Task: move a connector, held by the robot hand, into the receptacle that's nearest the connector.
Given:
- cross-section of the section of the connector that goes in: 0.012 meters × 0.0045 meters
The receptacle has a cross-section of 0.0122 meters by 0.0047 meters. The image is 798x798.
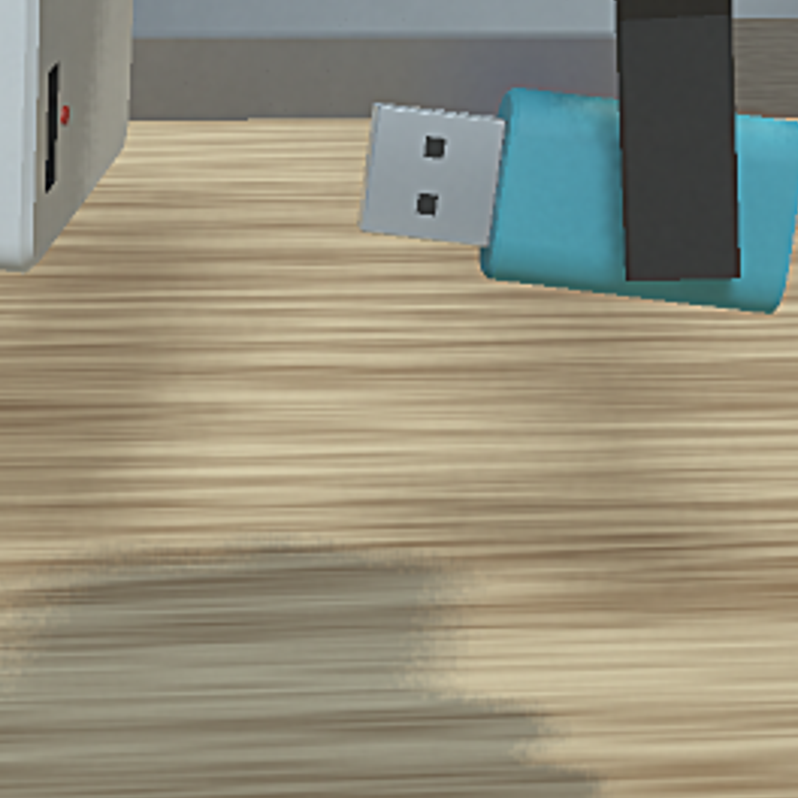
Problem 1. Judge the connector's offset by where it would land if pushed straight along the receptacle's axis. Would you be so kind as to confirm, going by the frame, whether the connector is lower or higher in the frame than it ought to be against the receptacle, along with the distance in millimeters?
Lower, 1.2 mm
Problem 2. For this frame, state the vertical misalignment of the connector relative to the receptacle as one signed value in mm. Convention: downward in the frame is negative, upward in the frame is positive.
-1.2 mm
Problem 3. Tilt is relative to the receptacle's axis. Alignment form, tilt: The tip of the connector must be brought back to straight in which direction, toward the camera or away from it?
The tip must be brought back 10° away from the camera.
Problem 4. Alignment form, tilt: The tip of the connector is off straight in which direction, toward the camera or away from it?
The tip is off straight by 10° toward the camera.
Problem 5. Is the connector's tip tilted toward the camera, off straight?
Yes.
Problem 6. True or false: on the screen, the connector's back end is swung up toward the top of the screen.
False
